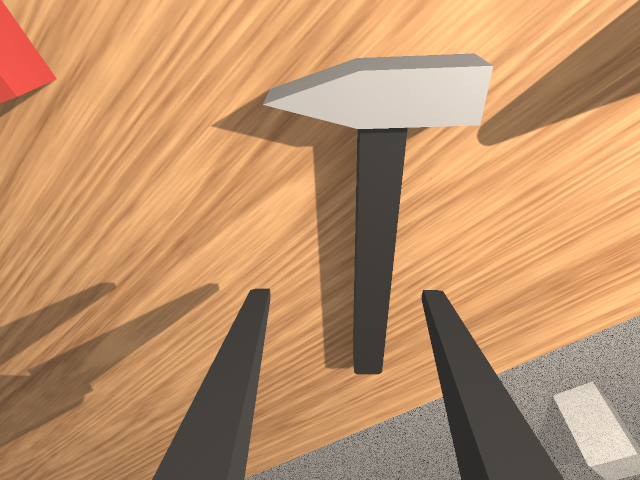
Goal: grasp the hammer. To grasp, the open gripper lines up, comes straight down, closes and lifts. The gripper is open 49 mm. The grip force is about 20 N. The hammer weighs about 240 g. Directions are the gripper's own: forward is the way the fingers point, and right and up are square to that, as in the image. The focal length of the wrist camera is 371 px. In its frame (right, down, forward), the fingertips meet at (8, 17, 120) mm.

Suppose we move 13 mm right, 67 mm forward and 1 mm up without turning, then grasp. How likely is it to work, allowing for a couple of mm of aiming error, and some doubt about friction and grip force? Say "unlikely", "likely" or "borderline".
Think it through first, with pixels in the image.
Open fingertips: (316, 187) and (422, 187)
Their height above the table: 5 mm
Way in: clear.
The fingers overlap it by 10 mm from their tips.
Width at the pads: 18 mm
Once gripped, the pads press on it head-on.
Weight: about 240 g
Center of mass: (388, 121), 33 mm horizontally from the middle of where it's gripped
The pads can hold that.
Answer: likely

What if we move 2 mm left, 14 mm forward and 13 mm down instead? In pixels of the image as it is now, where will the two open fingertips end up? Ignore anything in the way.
(273, 291) and (404, 292)

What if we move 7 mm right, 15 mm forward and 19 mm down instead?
(297, 298) and (425, 299)

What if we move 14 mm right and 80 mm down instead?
(317, 418) and (425, 419)
